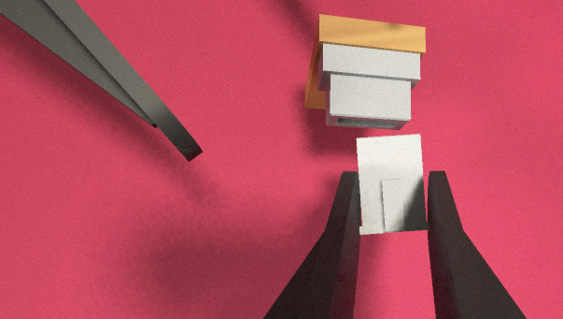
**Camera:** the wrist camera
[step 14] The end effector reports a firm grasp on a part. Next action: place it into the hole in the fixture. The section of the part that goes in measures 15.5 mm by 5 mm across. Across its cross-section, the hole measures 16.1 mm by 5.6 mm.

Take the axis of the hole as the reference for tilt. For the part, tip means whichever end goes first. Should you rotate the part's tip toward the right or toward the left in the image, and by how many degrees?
Toward the right, 3.9°

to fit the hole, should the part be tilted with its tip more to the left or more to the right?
right

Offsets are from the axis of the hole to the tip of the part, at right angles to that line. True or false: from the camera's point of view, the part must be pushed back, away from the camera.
True

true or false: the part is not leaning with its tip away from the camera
true

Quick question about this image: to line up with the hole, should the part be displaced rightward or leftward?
It should be displaced leftward.
